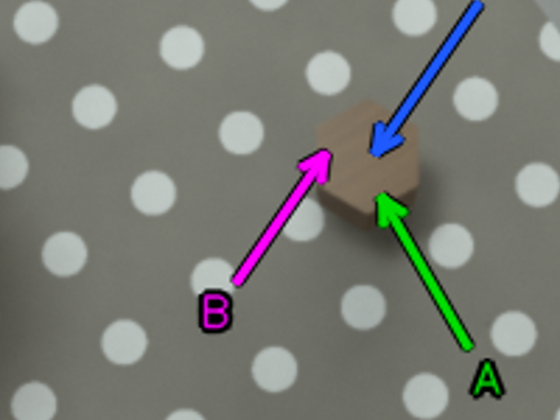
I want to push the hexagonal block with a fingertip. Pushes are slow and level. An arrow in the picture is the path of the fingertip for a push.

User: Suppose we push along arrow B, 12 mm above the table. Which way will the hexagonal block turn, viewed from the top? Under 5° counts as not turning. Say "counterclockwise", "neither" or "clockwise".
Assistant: clockwise
